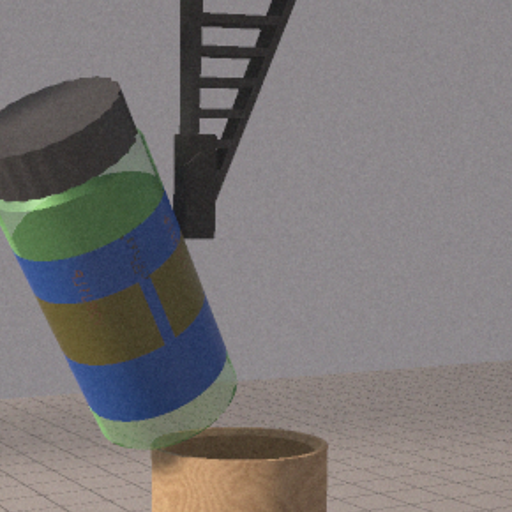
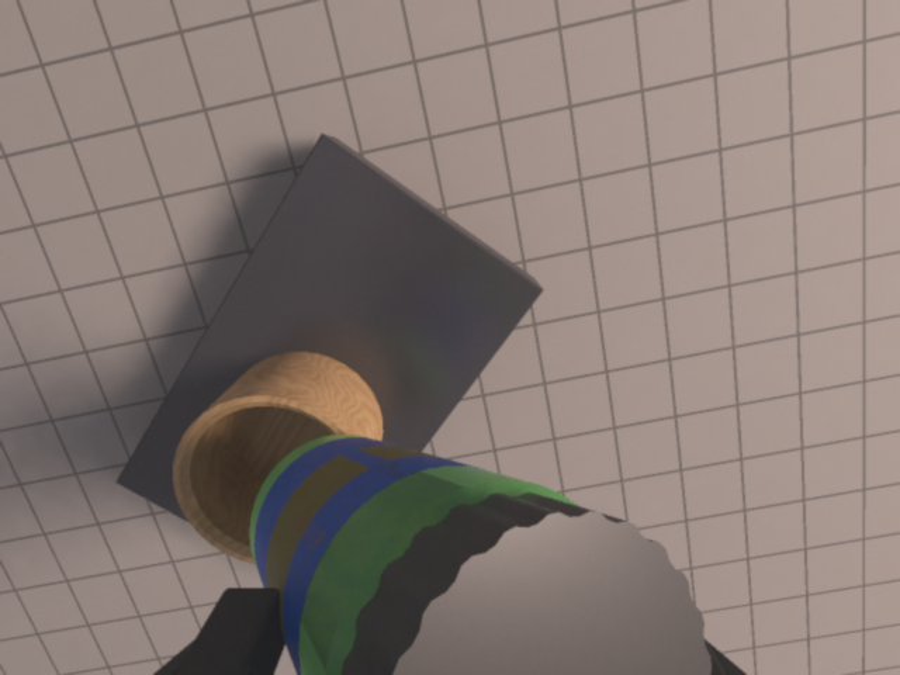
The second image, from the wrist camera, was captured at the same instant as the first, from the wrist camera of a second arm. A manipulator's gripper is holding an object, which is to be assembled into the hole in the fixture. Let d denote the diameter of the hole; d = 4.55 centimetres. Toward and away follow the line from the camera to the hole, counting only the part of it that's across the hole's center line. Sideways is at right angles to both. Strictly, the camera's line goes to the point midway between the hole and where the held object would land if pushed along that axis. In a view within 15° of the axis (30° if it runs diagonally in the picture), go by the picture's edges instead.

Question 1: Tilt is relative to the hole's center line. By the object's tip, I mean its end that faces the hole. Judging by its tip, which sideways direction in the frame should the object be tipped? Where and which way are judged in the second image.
Right
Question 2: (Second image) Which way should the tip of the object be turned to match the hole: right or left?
Right
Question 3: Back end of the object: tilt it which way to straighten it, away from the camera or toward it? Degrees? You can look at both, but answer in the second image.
Away from the camera, 30°
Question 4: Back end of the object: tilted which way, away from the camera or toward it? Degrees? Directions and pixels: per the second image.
Toward the camera, 30°
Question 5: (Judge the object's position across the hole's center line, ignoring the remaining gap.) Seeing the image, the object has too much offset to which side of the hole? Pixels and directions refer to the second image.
The right
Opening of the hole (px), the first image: (239, 442)
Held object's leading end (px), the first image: (169, 404)
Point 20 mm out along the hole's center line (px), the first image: (239, 377)
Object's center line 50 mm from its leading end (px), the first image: (108, 264)
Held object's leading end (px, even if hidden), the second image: (338, 519)
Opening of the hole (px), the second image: (270, 485)
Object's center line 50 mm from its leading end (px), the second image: (409, 581)
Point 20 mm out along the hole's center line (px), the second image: (243, 530)
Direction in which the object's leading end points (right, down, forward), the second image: [-0.43, 0.08, 0.90]
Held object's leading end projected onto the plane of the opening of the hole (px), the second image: (347, 492)
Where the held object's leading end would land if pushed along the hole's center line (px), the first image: (170, 445)
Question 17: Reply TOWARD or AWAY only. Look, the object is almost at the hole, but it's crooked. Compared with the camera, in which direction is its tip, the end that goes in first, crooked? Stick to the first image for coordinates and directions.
AWAY
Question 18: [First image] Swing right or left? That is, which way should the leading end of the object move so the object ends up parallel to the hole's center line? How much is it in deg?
Left, 18 deg
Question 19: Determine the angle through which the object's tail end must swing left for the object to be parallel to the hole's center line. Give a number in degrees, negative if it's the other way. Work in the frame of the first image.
-18
